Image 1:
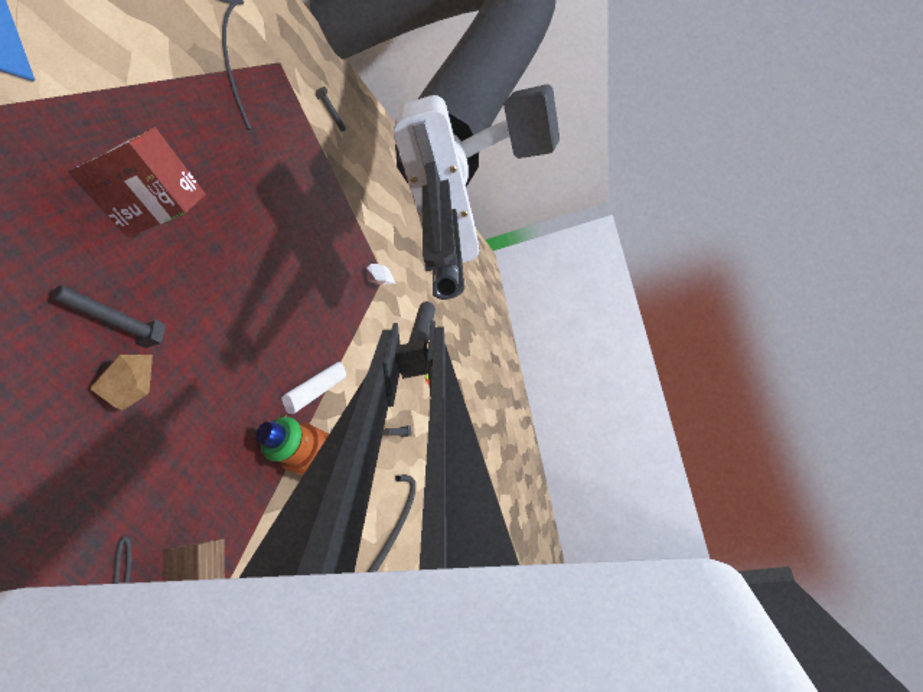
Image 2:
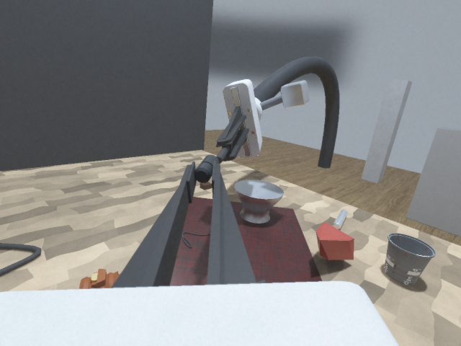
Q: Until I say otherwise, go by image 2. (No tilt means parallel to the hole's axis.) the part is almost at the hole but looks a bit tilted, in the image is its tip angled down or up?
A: its tip is angled up.
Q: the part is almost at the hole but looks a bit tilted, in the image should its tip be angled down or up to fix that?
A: its tip should be angled down.
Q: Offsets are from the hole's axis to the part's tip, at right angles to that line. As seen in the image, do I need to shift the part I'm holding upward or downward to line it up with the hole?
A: upward
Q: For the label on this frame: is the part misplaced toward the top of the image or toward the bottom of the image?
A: Bottom
